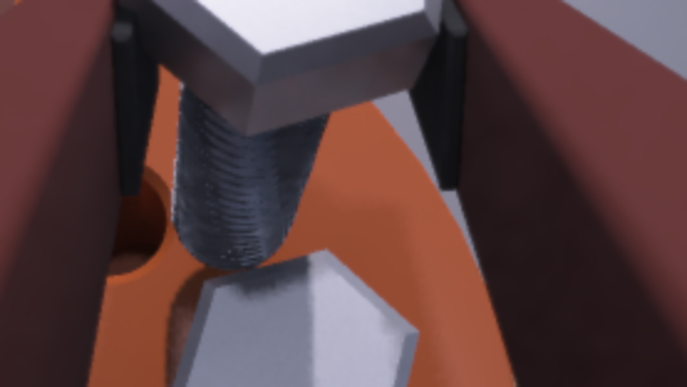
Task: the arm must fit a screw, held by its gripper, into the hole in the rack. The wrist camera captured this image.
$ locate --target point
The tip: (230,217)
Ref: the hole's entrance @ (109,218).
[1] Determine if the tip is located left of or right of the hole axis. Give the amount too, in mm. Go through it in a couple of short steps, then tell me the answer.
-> Tip at (230,217), hole at (109,218)
Gap along the axis ≈ 12.0 mm
Pushed straight in, it lands at (232,236)
Its miss has a component of 114.2 px right
Scale that way ≈ 5.64 px/mm
Offset = 114.2 / 5.64 = 20.2 mm
So: 20.2 mm right
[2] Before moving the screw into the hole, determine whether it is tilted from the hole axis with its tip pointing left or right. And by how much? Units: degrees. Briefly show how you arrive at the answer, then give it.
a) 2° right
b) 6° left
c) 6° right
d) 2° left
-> Tip at (230,217)
50 mm back along its center line: (257,91)
If it were straight, that would be at (220,105)
The difference has a component of 39.7 px right
At about 7.91 px/mm, that's 39.7 / 7.91 = 5.0 mm
Its top leans asin(5.0 / 50) = 6° that way, so its tip points left
So: b
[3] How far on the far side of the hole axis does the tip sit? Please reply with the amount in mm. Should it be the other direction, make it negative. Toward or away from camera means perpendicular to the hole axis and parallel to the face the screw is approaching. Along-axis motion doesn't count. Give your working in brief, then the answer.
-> Tip at (230,217), hole at (109,218)
Gap along the axis ≈ 12.0 mm
Pushed straight in, it lands at (232,236)
Its miss has a component of 48.7 px toward the camera
Scale that way ≈ 5.35 px/mm
Offset = 48.7 / 5.35 = 9.1 mm
So: -9.1
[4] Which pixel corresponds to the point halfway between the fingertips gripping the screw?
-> (281,14)
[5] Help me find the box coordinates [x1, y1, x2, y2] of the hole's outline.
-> [52, 166, 165, 273]
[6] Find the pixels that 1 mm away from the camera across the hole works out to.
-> 5.3
